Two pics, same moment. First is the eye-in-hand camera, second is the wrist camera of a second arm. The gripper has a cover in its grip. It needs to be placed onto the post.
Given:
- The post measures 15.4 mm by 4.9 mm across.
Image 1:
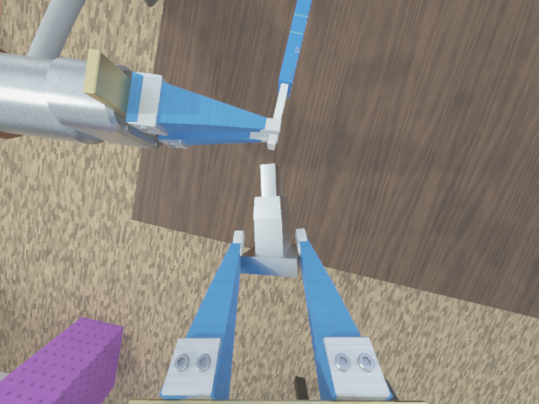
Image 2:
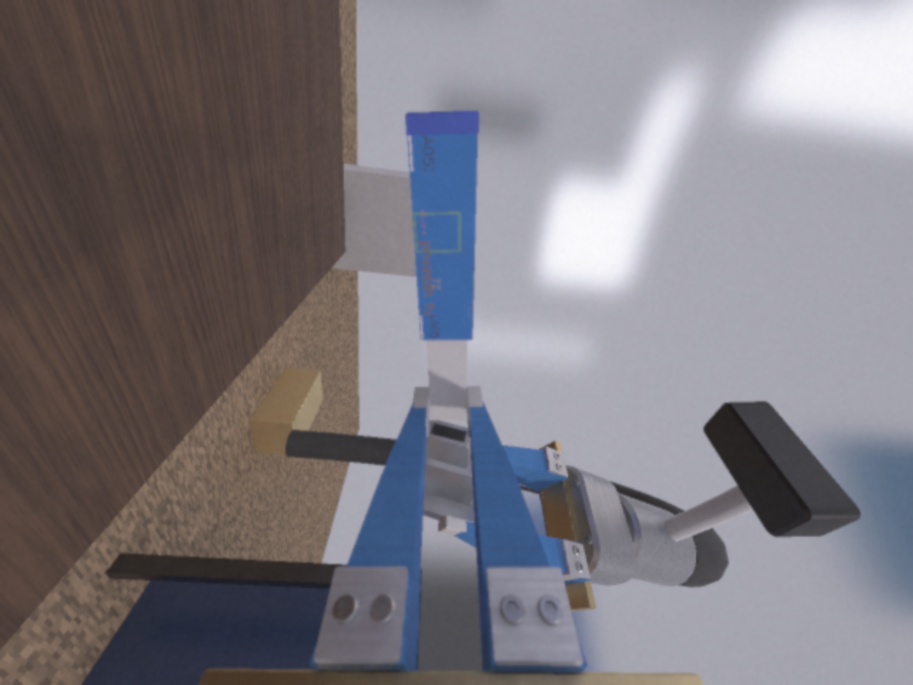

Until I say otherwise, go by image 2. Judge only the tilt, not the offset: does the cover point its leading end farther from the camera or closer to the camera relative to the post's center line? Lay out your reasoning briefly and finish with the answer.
Leading end at (448, 432)
50 mm back along its center line: (449, 476)
If it were straight, that would be at (449, 499)
The difference has a component of 20.7 px farther from the camera
At about 1.56 px/mm, that's 20.7 / 1.56 = 13.3 mm
Its tail end leans asin(13.3 / 50) = 15° that way, so its leading end points closer to the camera
=> Closer

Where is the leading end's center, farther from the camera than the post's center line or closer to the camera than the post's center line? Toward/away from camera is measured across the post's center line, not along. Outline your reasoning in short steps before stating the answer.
Image 2: leading end at (448, 432), post at (448, 416)
Image 1: leading end at (271, 166), post at (270, 146)
Let g be the gap along the axis, d the offset away from image 2's camera, and s the offset to the right in image 2
s ≈ -0.1 mm
In image 2 it looks 7.3 mm out along the axis: 0.73 g - 0.68 d = 7.3
In image 1 it looks 3.5 mm across the axis (right is positive): 1.0 d - 0.02 s = 3.5
Solving: g = 13.3 mm, d = 3.5 mm
=> Farther

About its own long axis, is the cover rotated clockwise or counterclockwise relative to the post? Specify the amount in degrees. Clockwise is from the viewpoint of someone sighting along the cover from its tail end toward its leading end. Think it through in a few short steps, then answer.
Across its leading end, its midline runs from (427, 427) to (470, 438)
Matched to the post, that would run from (426, 432) to (470, 432)
So it's rolled about 15° counterclockwise
=> 15 degrees counterclockwise

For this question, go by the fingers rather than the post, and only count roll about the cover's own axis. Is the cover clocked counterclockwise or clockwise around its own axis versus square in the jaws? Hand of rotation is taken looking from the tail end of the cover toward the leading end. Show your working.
Across its leading end, its midline runs from (427, 427) to (470, 438)
Square in the fingers, that would run from (426, 432) to (470, 432)
So it's rolled about 15° counterclockwise
=> Counterclockwise
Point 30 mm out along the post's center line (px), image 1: (261, 187)
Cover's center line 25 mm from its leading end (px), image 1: (272, 200)
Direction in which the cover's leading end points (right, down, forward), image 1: [-0.04, -1.00, 0.00]
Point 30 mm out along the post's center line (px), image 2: (449, 462)
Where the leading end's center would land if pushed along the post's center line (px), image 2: (448, 411)
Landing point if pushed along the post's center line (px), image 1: (275, 148)
